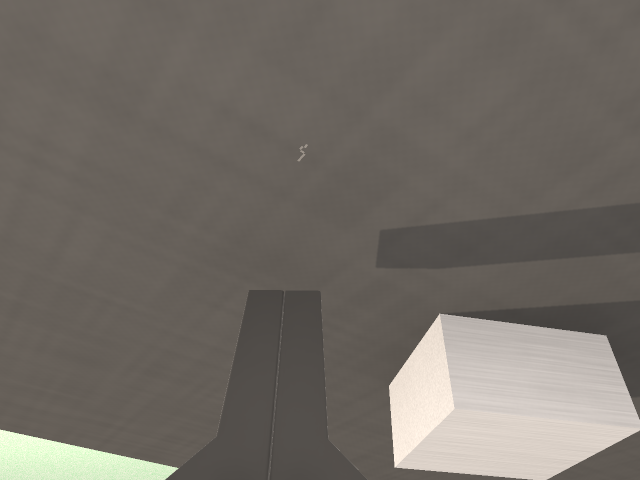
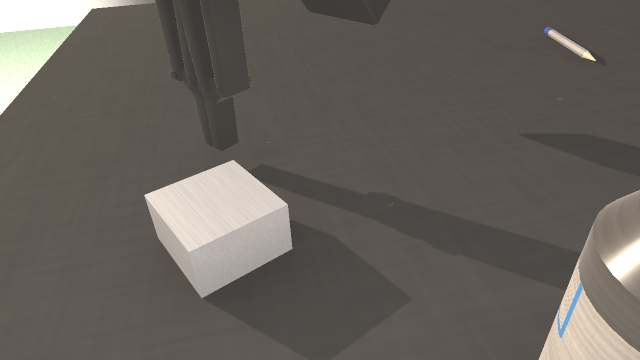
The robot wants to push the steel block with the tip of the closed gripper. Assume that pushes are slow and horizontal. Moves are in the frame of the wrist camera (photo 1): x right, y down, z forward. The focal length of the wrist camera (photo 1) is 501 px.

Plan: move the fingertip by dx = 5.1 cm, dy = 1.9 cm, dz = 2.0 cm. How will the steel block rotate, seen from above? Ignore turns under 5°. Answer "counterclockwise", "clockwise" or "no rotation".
clockwise
